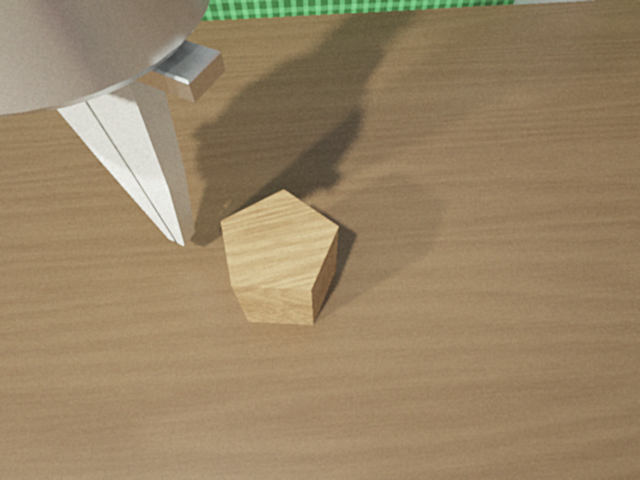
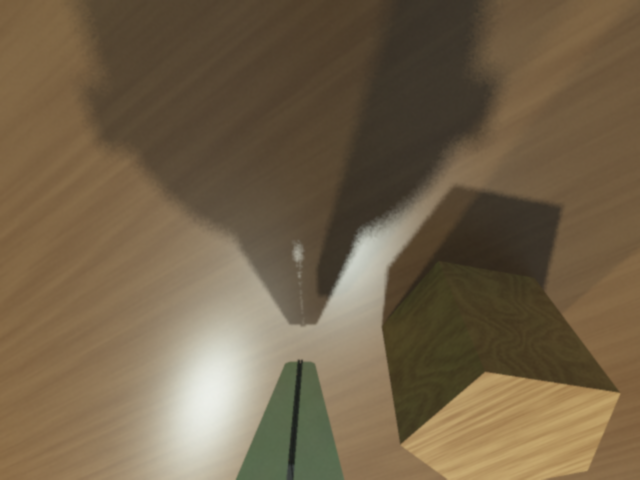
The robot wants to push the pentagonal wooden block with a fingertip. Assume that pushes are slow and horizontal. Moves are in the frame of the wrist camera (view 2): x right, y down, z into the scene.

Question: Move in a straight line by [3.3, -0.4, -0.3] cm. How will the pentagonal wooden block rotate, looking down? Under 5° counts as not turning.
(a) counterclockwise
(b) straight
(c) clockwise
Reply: b

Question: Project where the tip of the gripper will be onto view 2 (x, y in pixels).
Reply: [411, 360]

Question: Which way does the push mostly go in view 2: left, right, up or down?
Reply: right

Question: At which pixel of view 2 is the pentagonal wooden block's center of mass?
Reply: [481, 370]

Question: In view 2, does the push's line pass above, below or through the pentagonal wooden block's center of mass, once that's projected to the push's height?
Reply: Through it

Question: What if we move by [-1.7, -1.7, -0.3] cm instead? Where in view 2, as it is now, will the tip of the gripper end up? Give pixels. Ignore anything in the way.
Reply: [242, 315]

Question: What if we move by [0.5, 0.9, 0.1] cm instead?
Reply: [316, 397]
